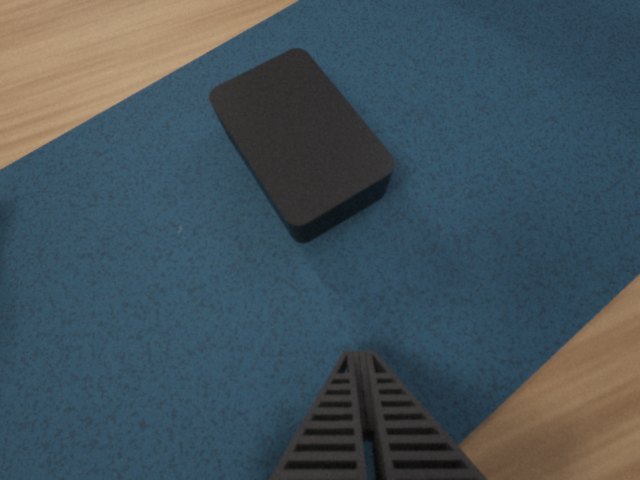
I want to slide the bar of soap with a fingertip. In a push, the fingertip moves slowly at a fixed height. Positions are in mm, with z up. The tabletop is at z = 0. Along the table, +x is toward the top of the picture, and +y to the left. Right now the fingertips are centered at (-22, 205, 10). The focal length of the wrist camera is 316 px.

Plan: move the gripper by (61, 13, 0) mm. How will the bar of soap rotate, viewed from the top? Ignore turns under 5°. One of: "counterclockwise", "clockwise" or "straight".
straight

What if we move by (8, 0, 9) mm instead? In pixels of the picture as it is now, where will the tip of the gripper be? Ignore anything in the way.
(359, 332)

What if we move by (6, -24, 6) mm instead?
(427, 339)

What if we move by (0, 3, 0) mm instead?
(350, 357)

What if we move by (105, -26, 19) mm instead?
(416, 84)
